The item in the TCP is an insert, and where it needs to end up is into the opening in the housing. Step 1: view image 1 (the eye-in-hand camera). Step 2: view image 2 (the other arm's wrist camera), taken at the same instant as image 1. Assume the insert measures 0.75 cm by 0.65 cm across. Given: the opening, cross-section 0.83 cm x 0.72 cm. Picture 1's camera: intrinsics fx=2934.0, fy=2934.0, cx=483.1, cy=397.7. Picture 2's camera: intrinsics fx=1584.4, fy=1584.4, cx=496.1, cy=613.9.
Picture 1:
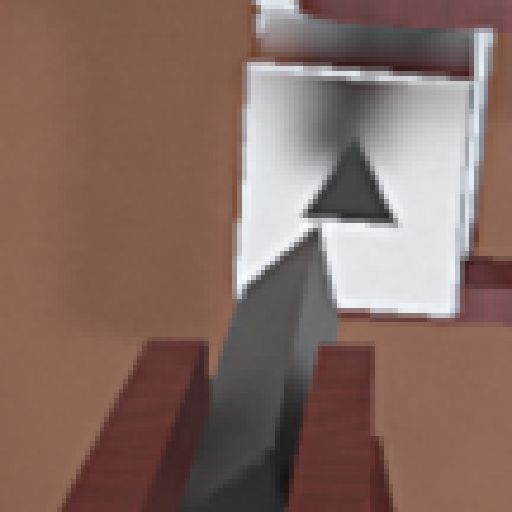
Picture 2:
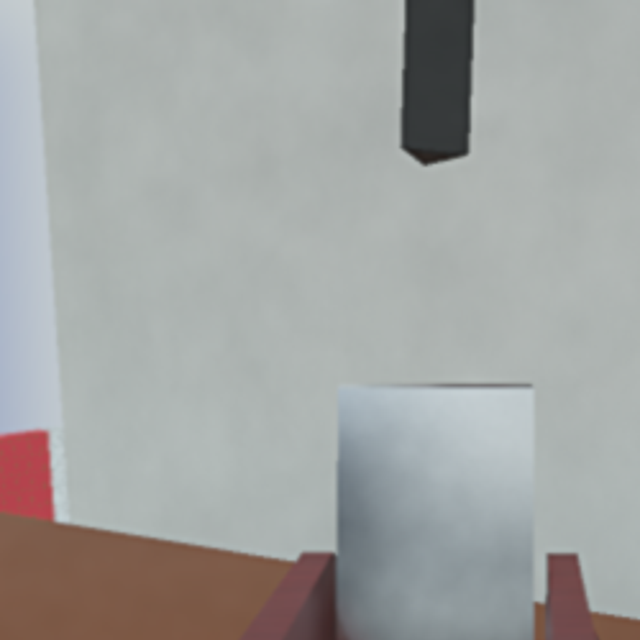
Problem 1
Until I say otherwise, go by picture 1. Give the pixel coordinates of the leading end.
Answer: (300, 276)
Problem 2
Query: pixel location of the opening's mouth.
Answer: (351, 193)
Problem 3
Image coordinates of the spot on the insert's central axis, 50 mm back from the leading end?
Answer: (262, 445)
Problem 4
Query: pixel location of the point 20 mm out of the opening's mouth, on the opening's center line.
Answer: (340, 245)
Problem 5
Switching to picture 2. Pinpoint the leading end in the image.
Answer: (430, 158)
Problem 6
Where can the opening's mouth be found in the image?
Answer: (440, 394)
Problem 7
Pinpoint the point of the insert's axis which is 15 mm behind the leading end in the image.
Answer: (435, 17)
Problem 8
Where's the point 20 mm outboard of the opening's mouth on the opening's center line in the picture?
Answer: (441, 205)
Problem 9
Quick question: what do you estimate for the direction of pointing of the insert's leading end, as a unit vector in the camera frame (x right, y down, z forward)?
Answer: [-0.04, 1.00, 0.03]
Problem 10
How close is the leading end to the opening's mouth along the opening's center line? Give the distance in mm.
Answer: 25.6 mm
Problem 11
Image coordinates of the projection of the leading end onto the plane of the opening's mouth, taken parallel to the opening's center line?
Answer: (429, 397)
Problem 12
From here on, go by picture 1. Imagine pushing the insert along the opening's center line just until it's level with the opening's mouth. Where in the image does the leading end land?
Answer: (319, 206)
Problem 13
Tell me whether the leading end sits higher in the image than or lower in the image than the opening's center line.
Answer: Lower
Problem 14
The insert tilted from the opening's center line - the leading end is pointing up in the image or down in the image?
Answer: Down
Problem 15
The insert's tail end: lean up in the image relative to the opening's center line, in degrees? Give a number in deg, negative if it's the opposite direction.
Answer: 2
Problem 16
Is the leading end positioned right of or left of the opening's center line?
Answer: Left
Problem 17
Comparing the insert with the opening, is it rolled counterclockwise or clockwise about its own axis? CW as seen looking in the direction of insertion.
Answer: Clockwise
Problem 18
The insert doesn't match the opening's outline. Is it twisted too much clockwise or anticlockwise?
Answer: clockwise
